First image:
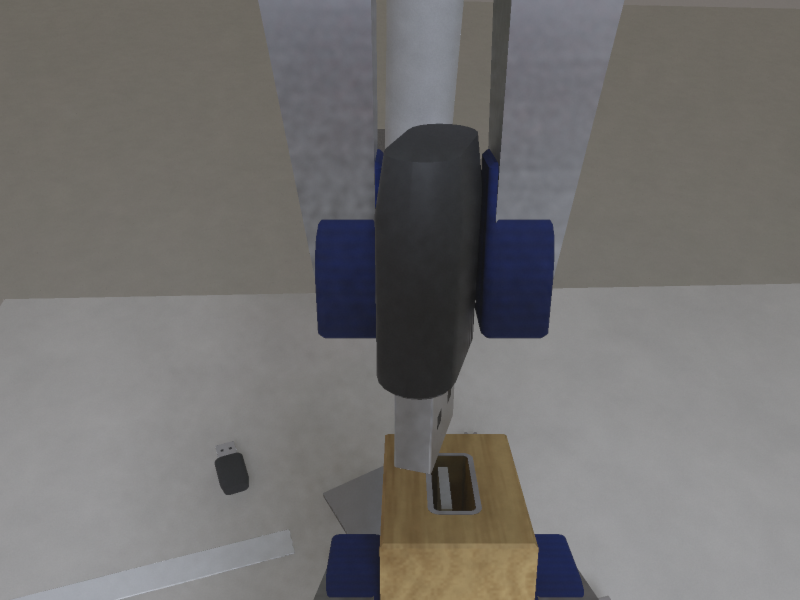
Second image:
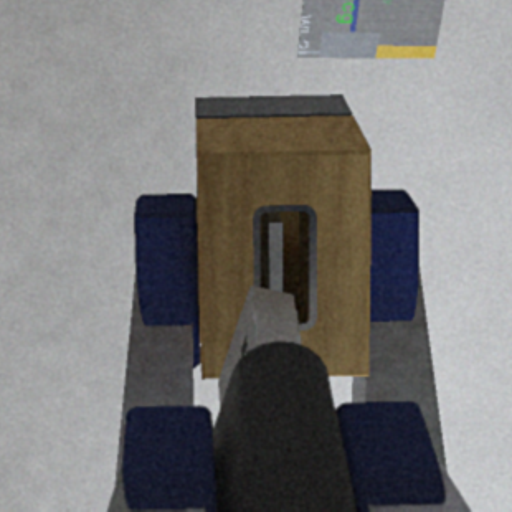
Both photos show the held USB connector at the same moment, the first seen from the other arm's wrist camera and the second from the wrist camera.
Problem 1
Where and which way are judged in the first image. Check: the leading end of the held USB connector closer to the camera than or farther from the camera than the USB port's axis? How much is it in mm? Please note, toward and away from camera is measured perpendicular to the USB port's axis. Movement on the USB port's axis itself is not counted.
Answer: 4.0 mm closer
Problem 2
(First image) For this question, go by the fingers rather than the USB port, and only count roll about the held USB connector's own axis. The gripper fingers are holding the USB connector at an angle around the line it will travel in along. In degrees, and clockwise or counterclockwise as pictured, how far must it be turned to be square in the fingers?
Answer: 16.2 degrees, counterclockwise
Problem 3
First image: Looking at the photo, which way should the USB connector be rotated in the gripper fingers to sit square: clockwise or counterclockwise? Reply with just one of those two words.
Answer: counterclockwise
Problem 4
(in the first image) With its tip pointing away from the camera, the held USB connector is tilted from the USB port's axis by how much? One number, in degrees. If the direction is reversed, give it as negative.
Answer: 8.8
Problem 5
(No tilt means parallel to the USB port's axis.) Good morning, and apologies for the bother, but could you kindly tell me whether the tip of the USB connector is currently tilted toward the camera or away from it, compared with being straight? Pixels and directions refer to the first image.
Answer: Away
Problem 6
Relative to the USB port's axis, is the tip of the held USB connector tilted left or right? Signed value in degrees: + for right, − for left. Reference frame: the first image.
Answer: -0.9
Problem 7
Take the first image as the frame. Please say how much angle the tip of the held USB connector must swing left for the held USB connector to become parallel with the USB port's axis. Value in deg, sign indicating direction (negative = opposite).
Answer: -0.9
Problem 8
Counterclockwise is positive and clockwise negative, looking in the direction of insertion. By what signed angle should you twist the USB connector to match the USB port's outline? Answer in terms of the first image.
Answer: +16.1°
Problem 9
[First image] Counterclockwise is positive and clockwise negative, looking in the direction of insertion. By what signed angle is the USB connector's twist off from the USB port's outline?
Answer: -16.1°
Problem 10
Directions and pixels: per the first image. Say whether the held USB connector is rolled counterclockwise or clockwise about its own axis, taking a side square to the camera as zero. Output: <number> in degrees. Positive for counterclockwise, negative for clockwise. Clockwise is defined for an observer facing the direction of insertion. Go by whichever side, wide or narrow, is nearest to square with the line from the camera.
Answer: -13.5
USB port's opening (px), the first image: (451, 481)
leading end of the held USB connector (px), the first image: (425, 440)
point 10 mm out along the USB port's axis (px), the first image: (453, 414)
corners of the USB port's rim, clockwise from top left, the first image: (429, 455), (467, 455), (476, 511), (433, 511)
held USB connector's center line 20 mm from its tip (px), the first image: (429, 296)
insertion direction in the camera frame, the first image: [0.00, 0.95, 0.32]
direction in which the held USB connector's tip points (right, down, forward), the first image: [-0.01, 0.88, 0.47]
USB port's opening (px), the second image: (285, 268)
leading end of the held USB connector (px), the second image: (255, 338)
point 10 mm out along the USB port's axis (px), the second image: (293, 310)
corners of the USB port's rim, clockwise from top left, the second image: (259, 211), (309, 210), (309, 323), (260, 324)
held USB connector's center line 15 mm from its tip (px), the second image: (266, 443)
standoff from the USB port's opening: 8.4 mm
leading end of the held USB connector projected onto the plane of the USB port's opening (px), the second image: (250, 301)
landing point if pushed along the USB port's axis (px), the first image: (424, 498)
